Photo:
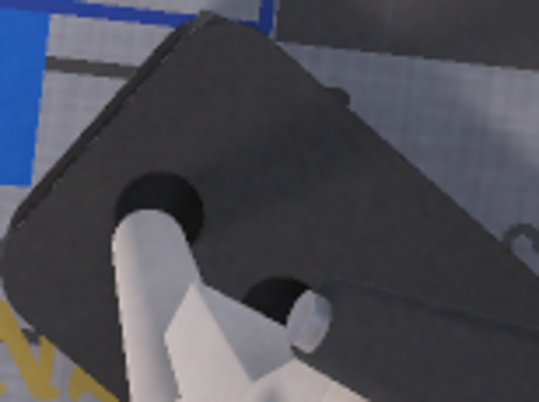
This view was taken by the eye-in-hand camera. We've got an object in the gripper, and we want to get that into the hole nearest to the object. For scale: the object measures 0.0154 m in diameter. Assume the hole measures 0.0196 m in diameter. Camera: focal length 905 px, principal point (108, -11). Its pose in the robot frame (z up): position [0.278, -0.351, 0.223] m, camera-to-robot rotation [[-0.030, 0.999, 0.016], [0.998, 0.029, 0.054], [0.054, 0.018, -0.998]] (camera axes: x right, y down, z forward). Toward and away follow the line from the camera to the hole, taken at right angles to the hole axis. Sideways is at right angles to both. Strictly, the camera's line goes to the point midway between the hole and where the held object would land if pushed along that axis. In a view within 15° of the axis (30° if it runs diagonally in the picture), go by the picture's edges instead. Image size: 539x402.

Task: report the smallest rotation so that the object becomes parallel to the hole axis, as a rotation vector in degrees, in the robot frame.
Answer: [-1, -1, 0]
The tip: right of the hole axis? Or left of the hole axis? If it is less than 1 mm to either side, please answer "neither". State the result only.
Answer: left
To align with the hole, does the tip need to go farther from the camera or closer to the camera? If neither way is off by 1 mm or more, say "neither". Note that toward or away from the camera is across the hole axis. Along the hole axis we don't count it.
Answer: closer
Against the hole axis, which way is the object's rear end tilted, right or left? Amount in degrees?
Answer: left, 1 deg
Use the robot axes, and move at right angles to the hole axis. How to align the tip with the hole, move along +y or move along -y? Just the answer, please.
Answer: +y
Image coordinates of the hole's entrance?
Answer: (161, 216)
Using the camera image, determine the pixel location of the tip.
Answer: (148, 245)
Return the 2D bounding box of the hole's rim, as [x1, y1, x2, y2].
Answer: [117, 172, 204, 260]
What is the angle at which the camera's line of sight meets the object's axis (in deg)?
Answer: 18 deg
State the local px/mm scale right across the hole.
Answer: 4.5
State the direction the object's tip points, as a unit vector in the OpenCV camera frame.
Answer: [-0.03, -0.03, 1.00]
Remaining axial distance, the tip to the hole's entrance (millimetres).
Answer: Hard to tell at this size: probably 0 to 14 mm. A closer look would help.
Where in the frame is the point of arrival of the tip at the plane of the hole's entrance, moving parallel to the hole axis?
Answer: (144, 231)
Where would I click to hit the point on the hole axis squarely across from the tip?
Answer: (166, 229)
